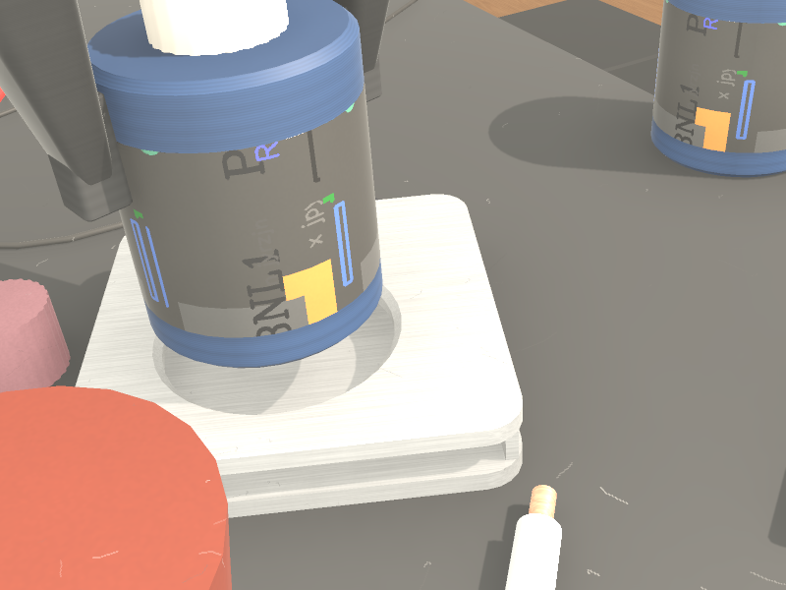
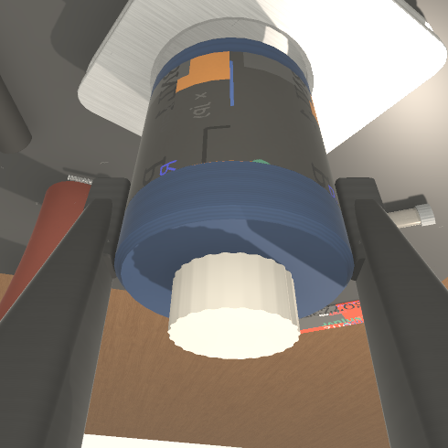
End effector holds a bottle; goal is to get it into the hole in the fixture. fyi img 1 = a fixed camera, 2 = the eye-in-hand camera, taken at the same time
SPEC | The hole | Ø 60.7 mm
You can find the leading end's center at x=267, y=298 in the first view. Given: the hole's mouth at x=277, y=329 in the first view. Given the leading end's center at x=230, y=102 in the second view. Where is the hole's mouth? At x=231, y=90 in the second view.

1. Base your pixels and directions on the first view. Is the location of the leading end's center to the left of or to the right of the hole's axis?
left

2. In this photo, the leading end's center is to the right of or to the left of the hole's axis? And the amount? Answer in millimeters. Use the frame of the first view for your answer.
1 mm left

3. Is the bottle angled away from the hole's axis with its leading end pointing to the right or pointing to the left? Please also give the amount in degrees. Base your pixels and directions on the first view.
0°

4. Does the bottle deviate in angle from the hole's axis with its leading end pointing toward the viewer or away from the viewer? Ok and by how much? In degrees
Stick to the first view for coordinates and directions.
0°

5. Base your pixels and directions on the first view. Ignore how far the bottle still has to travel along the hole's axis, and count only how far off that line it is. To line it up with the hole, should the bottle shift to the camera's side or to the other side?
the camera's side

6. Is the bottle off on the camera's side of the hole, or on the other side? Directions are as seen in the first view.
the other side
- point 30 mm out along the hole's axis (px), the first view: x=259, y=230
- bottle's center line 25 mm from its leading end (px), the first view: x=252, y=213
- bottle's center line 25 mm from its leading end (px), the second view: x=230, y=151
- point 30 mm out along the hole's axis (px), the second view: x=231, y=144
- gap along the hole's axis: 9 mm
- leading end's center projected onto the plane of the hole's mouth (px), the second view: x=230, y=87
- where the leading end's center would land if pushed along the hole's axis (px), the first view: x=273, y=327
